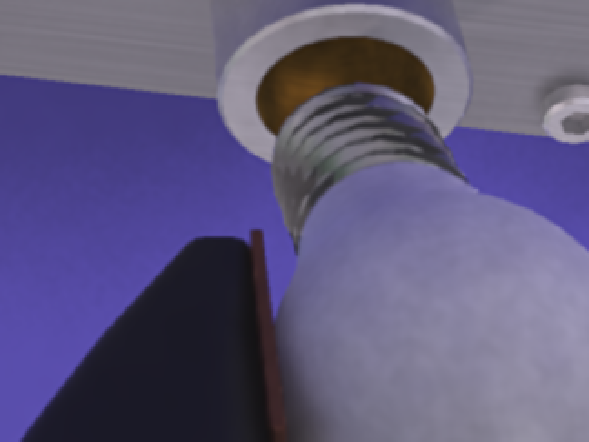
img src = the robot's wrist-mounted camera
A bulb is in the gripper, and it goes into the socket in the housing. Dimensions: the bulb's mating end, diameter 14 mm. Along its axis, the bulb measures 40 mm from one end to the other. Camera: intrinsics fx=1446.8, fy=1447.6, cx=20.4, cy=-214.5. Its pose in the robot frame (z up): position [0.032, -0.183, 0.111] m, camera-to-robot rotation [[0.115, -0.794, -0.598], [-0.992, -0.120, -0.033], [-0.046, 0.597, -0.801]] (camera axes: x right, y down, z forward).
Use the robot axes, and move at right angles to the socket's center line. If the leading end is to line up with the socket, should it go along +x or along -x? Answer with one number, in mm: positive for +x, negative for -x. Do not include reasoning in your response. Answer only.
0.3

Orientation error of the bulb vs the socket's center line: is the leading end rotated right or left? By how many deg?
8° left

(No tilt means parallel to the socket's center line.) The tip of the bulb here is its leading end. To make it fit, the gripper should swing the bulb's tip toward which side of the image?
Right

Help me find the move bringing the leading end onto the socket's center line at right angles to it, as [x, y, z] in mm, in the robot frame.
[0.3, 0.0, 0.0]

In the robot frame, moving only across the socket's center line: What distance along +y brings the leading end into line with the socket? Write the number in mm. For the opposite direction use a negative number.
0.0

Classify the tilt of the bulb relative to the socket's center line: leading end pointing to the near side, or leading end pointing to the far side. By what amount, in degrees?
23° to the far side

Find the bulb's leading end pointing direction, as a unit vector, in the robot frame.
[-0.41, -0.01, -0.91]

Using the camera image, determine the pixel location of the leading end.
[354, 159]

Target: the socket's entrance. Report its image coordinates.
[344, 97]

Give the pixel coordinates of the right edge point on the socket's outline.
[434, 86]

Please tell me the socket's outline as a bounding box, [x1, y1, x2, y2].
[255, 36, 434, 155]

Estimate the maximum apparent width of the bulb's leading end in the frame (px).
169

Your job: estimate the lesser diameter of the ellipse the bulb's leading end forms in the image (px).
152

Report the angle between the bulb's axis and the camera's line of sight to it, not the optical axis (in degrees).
29

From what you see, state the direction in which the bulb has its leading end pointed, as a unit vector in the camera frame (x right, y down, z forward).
[0.01, -0.22, 0.98]

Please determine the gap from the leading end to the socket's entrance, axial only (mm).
6.2

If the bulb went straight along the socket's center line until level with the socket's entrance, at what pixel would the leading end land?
[344, 99]

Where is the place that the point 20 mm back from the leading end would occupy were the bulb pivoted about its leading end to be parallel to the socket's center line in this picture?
[395, 392]
